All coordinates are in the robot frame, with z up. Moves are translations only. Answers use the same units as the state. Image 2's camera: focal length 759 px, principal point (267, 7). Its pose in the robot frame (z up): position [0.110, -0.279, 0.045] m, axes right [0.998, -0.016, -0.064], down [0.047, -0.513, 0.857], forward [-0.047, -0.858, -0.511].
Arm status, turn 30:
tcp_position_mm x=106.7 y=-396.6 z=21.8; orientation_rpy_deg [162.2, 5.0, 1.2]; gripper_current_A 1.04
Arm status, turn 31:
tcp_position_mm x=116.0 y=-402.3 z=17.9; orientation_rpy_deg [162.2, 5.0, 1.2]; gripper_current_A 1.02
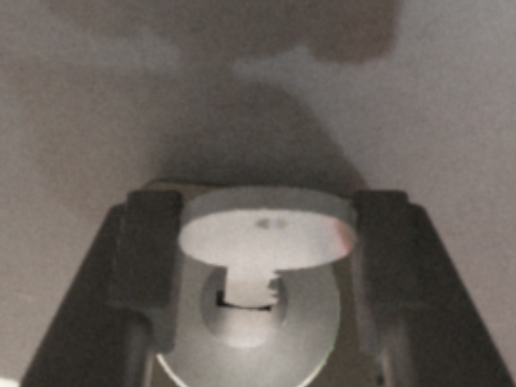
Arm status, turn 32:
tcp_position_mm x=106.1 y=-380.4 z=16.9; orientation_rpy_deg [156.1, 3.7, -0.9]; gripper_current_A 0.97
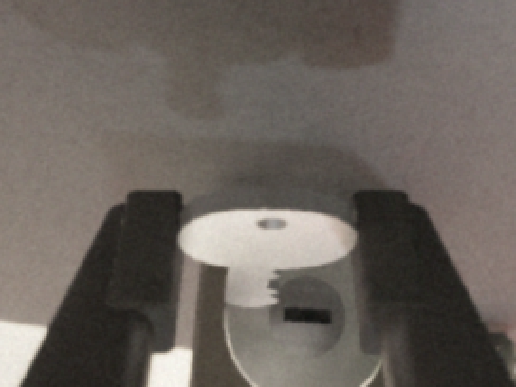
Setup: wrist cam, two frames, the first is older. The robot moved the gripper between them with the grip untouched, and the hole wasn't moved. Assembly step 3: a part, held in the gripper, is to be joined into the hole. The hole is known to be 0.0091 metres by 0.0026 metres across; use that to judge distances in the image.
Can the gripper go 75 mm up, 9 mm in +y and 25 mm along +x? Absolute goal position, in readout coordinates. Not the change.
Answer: x=131.1 y=-371.4 z=91.9
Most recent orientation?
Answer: [156.1, 3.7, -0.9]
